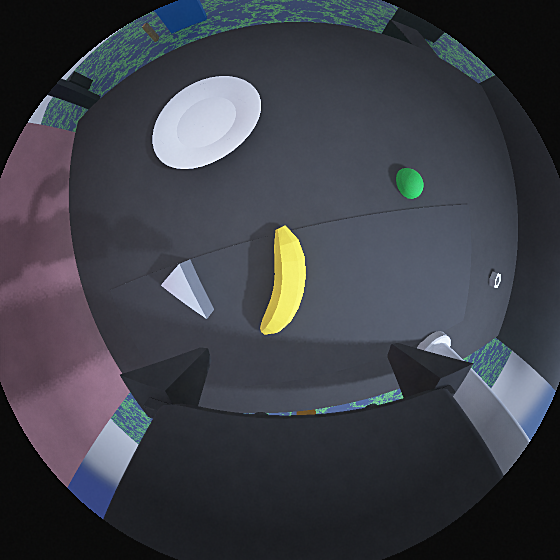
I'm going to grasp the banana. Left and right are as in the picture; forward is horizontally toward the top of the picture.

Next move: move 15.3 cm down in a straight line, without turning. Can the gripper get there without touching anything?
No
